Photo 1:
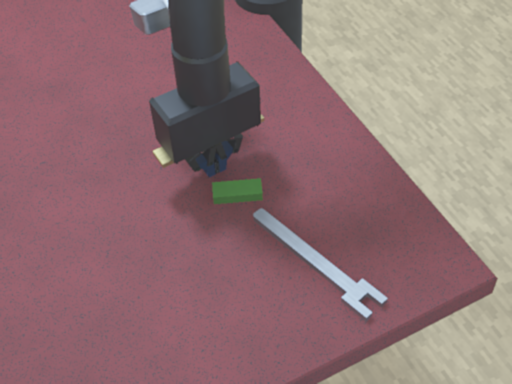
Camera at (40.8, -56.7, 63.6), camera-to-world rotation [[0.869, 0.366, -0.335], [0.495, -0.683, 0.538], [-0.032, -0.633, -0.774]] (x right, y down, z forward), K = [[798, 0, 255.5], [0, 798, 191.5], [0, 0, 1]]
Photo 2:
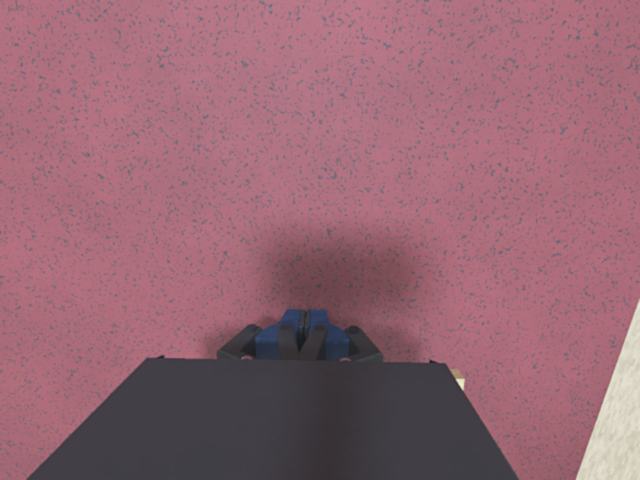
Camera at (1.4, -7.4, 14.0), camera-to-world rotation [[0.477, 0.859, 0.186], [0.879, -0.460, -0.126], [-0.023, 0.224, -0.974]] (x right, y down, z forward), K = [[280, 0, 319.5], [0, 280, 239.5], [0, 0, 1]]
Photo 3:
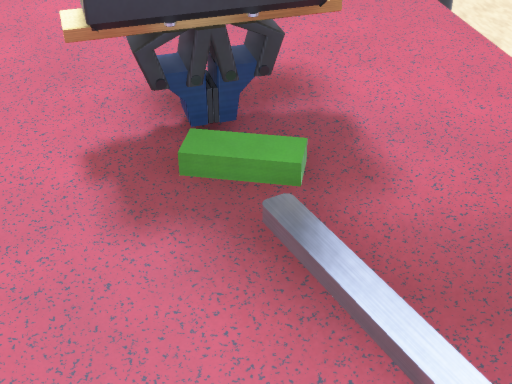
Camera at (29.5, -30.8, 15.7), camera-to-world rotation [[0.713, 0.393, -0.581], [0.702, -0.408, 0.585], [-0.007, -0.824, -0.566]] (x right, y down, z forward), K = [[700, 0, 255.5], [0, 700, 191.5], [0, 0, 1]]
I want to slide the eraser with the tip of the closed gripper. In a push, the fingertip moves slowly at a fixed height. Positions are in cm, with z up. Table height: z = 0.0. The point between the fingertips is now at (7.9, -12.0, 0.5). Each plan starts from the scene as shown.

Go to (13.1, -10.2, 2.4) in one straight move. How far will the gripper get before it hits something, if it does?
All the way

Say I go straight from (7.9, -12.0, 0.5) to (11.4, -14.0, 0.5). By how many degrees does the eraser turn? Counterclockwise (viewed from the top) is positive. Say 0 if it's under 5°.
27

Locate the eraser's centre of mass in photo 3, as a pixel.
(243, 156)
